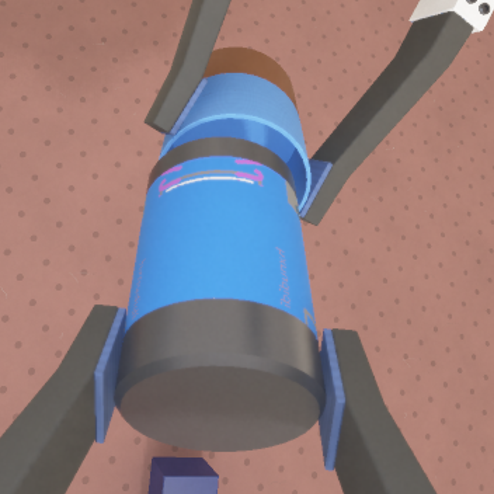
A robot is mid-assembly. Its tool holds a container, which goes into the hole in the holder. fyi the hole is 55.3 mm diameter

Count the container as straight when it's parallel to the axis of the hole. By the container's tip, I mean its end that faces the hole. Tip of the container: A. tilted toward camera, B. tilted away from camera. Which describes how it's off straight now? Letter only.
A
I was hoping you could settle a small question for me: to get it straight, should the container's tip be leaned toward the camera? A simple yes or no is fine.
No
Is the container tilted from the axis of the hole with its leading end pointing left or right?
left
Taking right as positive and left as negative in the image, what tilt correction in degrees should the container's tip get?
2°
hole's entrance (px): (232, 182)
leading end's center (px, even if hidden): (220, 188)
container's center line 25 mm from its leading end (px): (220, 243)
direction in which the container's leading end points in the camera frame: [0.02, -0.62, 0.78]
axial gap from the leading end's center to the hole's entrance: 4.6 mm
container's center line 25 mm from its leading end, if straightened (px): (218, 233)
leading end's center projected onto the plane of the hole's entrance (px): (221, 181)
